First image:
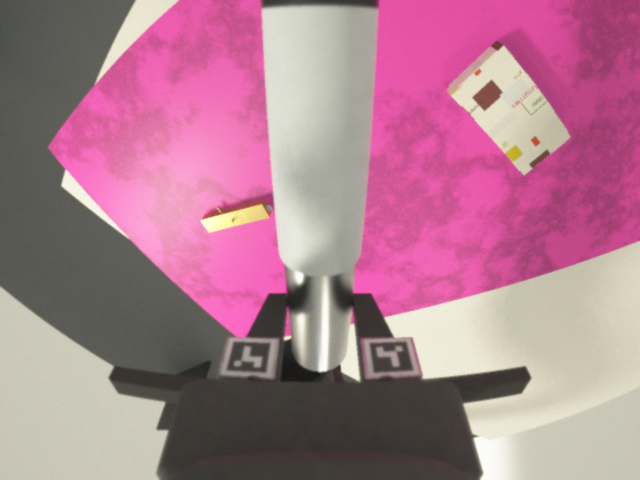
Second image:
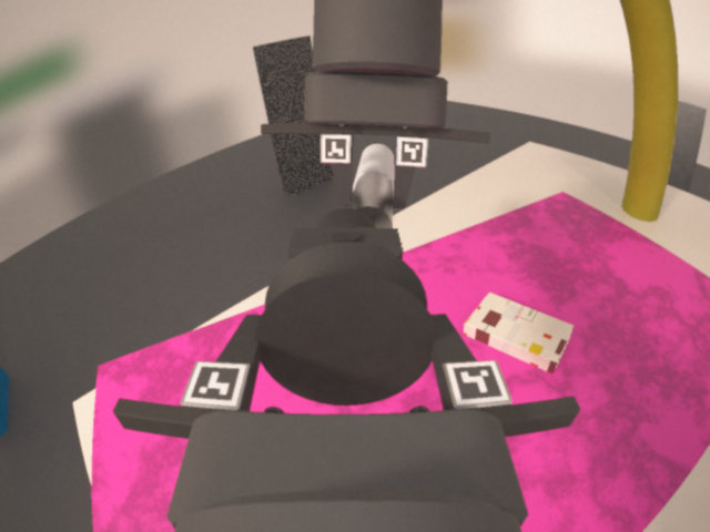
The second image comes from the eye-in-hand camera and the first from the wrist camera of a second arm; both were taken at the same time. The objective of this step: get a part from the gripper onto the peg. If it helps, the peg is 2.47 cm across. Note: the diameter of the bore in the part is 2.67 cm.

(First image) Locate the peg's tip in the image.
(320, 347)

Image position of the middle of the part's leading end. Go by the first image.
(297, 362)

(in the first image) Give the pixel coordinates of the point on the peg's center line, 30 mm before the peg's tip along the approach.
(320, 378)

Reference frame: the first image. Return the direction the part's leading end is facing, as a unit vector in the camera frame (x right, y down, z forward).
[-0.11, -0.78, -0.61]

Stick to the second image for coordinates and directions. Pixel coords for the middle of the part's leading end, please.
(345, 237)

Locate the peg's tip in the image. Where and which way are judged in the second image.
(368, 228)

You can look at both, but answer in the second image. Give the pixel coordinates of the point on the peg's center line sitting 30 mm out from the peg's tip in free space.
(364, 258)

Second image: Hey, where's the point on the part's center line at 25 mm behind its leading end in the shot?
(345, 263)

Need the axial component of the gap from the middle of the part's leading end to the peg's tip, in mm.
12.0

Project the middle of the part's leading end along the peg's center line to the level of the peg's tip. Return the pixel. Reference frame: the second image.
(348, 226)

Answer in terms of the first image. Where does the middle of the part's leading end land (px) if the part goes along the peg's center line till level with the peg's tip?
(296, 348)

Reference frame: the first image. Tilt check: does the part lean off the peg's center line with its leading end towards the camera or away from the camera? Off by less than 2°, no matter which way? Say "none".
none

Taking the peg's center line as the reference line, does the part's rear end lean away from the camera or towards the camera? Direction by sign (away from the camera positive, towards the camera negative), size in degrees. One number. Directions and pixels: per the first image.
-1

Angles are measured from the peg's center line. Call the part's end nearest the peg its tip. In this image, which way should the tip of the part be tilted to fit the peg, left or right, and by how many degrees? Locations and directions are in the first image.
Right, 6 degrees

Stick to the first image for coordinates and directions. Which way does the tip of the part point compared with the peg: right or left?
Left
